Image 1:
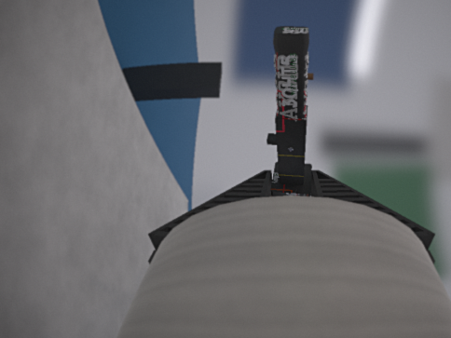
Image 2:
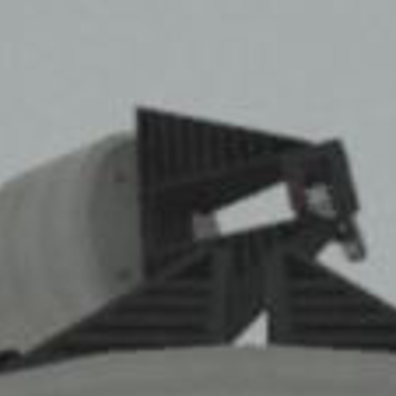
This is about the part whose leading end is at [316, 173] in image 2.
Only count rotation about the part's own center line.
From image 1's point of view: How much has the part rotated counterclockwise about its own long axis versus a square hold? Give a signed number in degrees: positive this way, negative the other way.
-5

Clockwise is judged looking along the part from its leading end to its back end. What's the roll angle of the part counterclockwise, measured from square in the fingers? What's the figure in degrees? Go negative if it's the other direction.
+5

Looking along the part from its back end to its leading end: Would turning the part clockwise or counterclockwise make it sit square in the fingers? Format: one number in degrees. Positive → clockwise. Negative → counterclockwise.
-5
